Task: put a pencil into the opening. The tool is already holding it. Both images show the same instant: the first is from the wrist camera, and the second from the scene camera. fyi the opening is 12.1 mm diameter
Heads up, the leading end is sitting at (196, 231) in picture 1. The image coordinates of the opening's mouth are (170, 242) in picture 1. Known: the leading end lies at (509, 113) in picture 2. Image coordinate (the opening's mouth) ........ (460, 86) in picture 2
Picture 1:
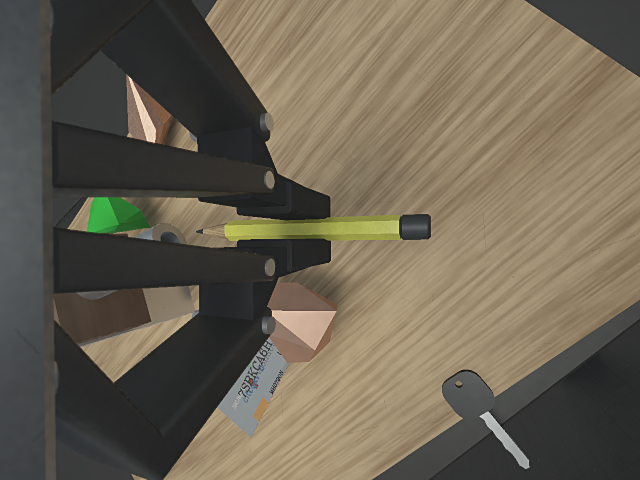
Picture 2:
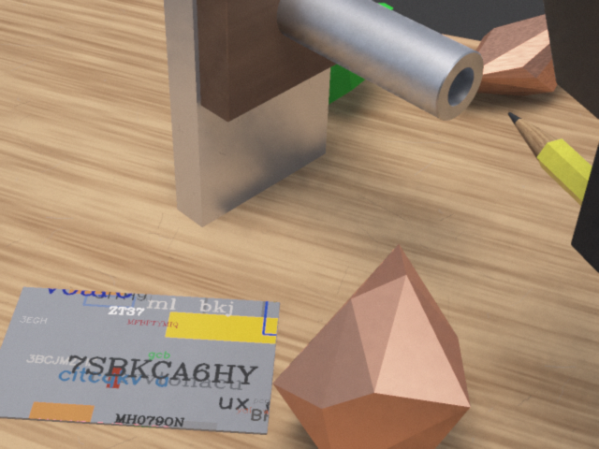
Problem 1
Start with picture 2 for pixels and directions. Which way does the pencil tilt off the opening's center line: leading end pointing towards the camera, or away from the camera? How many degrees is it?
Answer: 16° away

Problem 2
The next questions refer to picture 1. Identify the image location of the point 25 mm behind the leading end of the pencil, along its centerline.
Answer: (239, 230)

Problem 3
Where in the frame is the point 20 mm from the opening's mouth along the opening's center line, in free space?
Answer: (200, 228)

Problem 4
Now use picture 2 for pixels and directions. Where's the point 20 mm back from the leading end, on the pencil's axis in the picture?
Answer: (552, 153)

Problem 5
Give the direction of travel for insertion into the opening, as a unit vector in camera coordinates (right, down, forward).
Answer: [-0.71, -0.47, 0.52]

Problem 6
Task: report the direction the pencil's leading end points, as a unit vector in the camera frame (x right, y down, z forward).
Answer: [-0.43, -0.60, 0.67]

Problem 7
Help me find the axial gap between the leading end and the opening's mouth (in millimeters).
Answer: 17.4

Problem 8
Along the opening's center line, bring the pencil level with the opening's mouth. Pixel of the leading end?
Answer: (459, 87)

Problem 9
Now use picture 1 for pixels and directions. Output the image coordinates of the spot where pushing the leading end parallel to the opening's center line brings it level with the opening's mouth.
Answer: (171, 244)
